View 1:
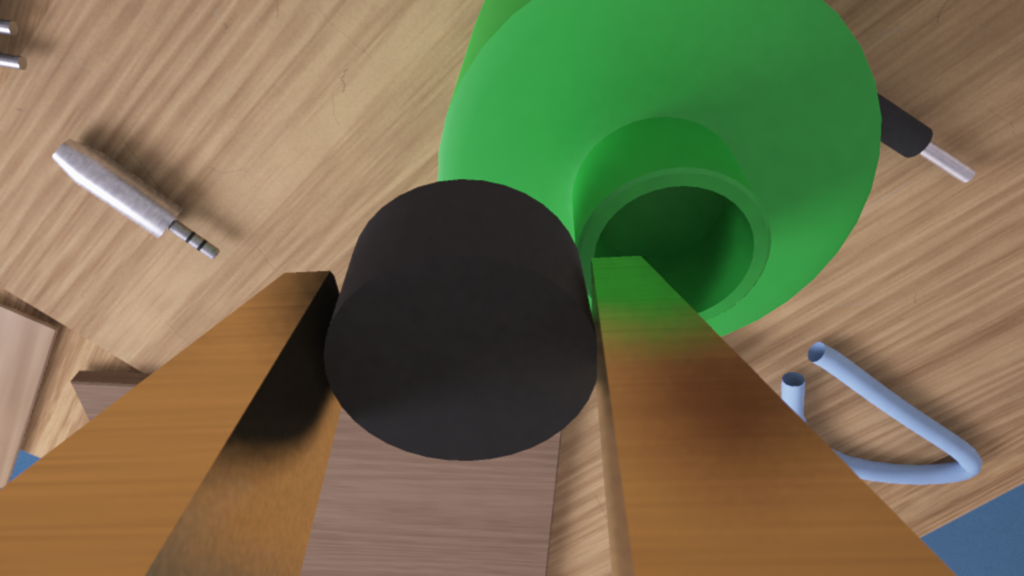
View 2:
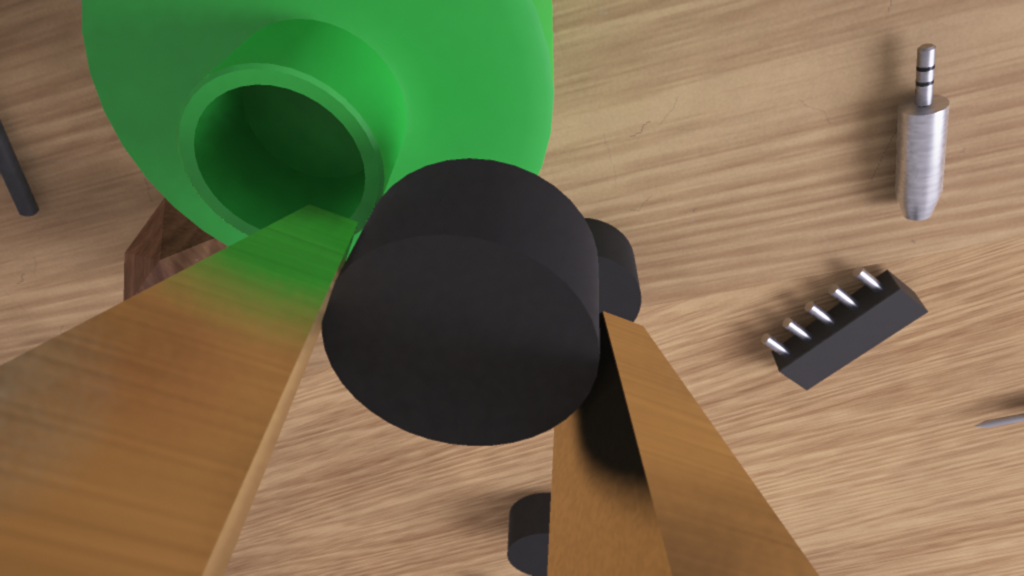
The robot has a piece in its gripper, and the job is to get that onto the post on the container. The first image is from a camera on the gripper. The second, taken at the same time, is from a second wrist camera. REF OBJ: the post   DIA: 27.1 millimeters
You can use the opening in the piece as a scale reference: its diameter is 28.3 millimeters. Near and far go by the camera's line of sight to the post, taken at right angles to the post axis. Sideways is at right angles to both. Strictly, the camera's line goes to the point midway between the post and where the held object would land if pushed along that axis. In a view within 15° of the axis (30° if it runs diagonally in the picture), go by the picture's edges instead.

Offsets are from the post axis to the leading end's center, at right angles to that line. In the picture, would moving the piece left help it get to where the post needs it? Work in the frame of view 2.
Yes
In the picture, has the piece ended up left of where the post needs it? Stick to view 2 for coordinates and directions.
No
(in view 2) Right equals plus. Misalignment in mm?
29 mm
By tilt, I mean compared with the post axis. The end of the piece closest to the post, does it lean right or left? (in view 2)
It leans right.
